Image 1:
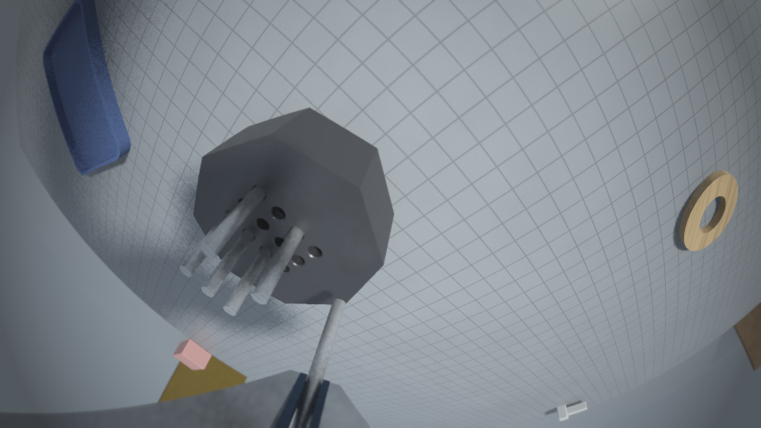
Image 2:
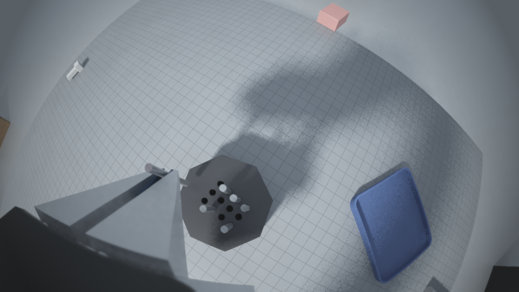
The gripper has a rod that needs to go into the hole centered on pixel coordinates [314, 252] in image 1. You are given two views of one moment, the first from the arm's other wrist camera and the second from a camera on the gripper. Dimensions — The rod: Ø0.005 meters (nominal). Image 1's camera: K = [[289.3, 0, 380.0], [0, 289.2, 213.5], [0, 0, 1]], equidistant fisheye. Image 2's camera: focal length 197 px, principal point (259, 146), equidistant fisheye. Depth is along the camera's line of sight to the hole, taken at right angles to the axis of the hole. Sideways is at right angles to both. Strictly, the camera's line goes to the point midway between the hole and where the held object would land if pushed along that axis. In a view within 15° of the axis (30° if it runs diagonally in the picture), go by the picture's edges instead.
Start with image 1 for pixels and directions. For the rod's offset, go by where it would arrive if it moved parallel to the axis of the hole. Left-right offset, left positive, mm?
-15.6 mm

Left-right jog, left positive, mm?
15.6 mm

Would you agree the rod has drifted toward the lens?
No
